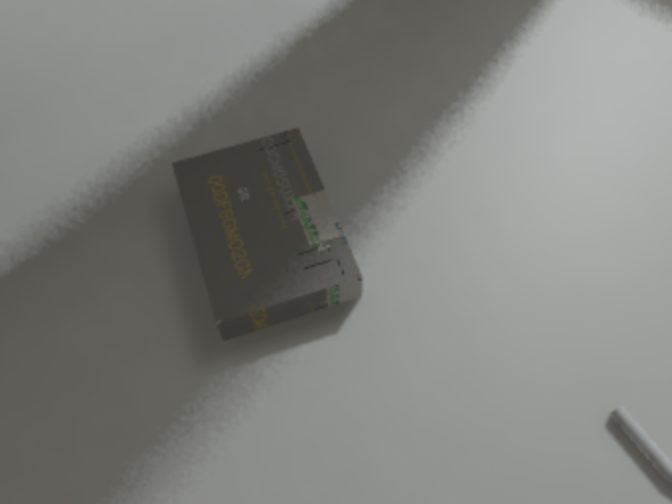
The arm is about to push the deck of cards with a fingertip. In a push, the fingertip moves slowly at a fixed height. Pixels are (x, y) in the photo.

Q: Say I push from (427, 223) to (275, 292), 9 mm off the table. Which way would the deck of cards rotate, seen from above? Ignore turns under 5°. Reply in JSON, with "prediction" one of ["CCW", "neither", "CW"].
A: {"prediction": "CW"}
